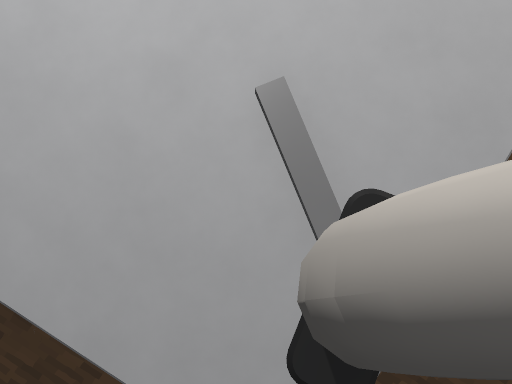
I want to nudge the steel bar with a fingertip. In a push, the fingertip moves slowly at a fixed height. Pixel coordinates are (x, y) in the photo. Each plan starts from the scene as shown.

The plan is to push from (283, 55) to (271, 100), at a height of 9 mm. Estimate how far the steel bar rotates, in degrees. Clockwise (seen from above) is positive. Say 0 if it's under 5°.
-8

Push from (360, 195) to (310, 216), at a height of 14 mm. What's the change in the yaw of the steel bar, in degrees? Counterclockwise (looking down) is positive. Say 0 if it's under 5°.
-22

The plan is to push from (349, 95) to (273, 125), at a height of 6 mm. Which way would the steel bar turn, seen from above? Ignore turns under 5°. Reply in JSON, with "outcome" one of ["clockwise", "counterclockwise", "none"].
{"outcome": "counterclockwise"}

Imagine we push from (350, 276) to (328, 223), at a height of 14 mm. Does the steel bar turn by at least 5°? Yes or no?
No

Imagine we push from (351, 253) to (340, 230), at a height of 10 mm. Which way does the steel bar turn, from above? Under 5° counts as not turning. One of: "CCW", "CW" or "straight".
straight

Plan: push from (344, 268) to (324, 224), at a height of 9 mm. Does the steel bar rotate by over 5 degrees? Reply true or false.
false

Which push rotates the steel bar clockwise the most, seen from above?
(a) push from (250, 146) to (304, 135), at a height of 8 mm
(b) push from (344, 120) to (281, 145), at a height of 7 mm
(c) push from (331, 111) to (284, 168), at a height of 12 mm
(a)

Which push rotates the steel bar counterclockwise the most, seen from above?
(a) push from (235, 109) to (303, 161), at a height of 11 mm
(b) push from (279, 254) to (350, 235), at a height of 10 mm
(b)
